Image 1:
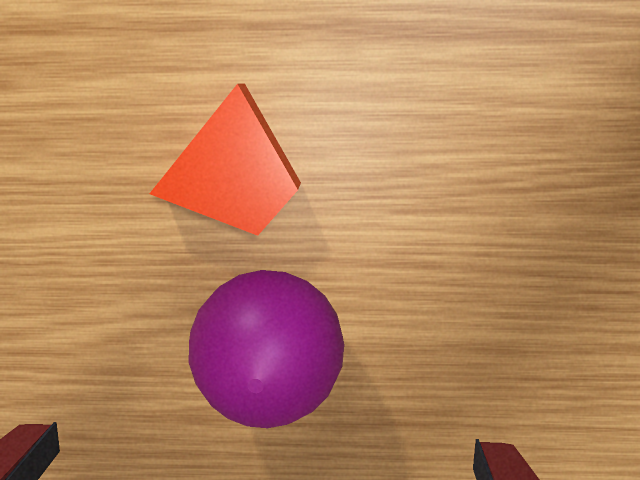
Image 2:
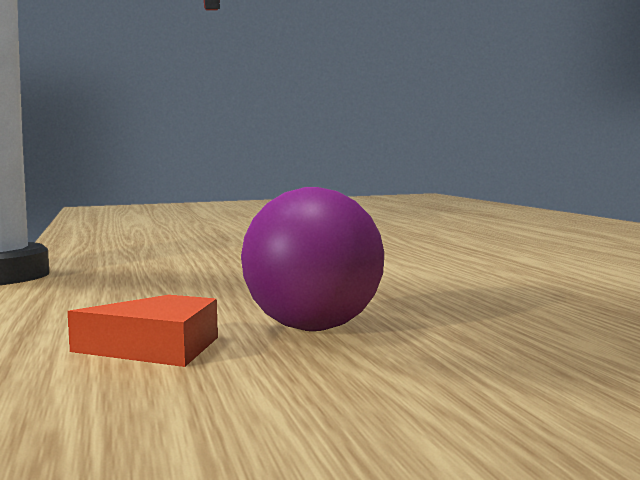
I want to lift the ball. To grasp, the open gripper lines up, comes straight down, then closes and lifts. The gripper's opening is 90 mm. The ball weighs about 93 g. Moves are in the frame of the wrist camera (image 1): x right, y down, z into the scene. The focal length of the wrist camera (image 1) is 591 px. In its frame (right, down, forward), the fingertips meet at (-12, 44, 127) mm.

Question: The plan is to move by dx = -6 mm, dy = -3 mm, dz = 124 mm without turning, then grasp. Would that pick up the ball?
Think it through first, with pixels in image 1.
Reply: Open fingertips: (171, 333) and (382, 340)
Their height above the table: 36 mm
Way in: clear.
The fingers overlap it by 30 mm from their tips.
Width at the pads: 65 mm
Once gripped, the pads press on it about 15° from head-on.
Weight: about 93 g
Center of mass: (267, 347), 7 mm horizontally from the middle of where it's gripped
The pads can hold that.
Answer: Yes.

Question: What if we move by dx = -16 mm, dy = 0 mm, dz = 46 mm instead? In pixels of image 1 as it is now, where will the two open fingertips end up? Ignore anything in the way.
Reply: (72, 384) and (376, 396)
